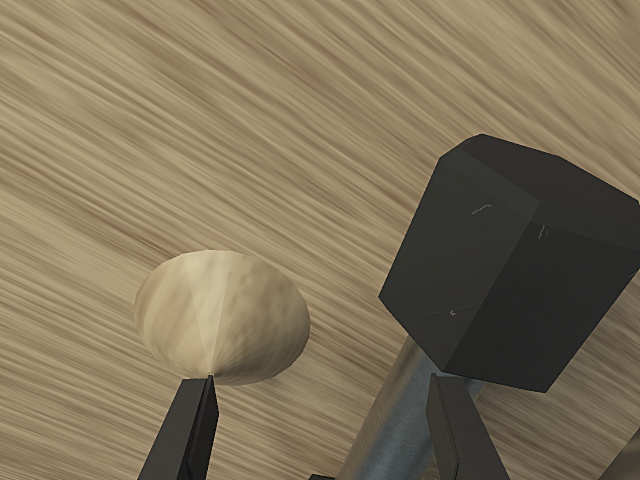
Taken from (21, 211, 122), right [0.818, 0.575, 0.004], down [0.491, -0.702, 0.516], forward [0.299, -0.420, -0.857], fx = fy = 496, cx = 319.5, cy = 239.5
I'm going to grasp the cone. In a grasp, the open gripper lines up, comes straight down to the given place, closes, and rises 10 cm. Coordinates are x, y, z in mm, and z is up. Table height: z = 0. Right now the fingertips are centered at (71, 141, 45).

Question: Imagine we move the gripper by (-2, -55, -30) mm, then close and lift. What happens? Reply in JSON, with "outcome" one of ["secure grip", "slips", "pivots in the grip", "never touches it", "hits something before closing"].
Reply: {"outcome": "never touches it"}

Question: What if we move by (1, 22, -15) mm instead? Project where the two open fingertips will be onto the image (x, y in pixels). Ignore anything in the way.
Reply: (278, 290) and (482, 288)

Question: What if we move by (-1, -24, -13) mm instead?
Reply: (177, 409) and (355, 407)
